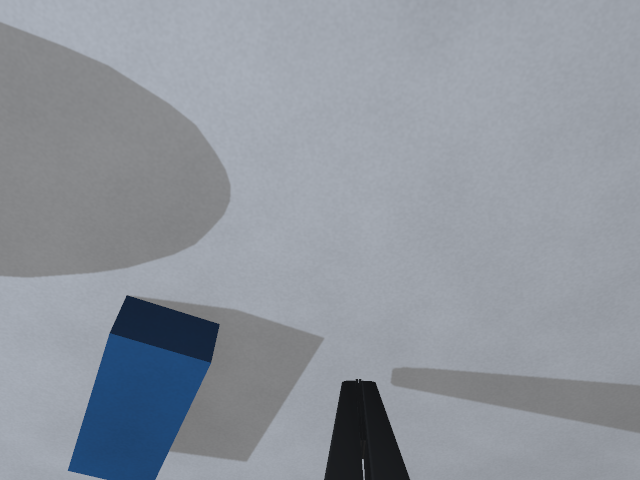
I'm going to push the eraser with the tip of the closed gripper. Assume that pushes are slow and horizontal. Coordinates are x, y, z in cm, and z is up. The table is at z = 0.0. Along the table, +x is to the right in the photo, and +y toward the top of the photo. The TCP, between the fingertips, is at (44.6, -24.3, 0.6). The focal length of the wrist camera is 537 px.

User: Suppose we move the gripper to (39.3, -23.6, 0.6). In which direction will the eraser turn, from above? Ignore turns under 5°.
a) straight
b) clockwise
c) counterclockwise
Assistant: c
